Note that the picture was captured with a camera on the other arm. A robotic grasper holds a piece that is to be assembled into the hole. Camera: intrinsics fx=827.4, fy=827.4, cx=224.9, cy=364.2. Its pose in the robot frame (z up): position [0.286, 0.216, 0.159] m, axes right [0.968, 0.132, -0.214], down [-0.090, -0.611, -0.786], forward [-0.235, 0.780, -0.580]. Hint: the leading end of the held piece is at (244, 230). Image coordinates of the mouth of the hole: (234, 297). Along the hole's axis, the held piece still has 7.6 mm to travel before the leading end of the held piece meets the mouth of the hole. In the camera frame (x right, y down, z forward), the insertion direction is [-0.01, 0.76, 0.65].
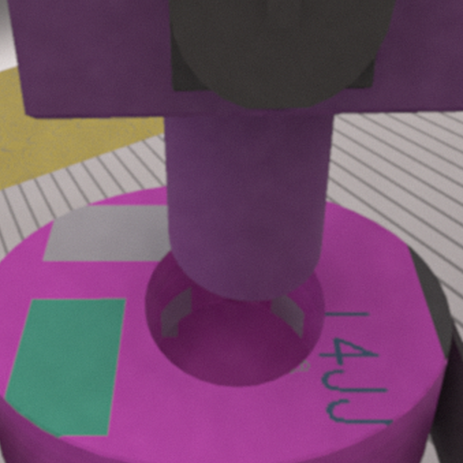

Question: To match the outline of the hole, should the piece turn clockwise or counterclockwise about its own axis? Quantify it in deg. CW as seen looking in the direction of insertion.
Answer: 3° clockwise

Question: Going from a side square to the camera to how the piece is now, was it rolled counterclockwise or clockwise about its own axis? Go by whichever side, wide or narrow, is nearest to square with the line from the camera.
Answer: Counterclockwise

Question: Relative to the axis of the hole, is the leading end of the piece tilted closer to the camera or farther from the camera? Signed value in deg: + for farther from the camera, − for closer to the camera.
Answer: 0

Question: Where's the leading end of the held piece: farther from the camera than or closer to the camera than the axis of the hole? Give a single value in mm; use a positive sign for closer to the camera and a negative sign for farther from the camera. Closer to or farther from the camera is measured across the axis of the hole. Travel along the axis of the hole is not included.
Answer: -7.3

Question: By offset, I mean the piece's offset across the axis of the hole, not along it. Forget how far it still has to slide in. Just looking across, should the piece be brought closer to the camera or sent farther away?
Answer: closer

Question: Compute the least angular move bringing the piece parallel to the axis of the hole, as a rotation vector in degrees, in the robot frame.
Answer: [0, 0, 0]

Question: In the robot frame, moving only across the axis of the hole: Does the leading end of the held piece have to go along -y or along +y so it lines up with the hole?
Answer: -y

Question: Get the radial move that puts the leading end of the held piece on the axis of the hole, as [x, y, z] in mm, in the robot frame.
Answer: [-0.5, -7.4, -0.2]

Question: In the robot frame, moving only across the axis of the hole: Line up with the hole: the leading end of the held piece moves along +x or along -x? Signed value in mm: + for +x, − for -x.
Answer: -0.5

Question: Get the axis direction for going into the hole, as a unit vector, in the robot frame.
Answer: [-0.23, 0.04, -0.97]

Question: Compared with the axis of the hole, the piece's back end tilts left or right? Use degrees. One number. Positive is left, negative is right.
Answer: 0

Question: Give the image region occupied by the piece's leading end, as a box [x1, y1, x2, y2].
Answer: [168, 174, 321, 300]

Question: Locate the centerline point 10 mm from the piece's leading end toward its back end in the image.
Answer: (245, 172)

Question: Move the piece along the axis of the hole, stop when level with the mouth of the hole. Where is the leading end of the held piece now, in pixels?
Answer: (243, 271)
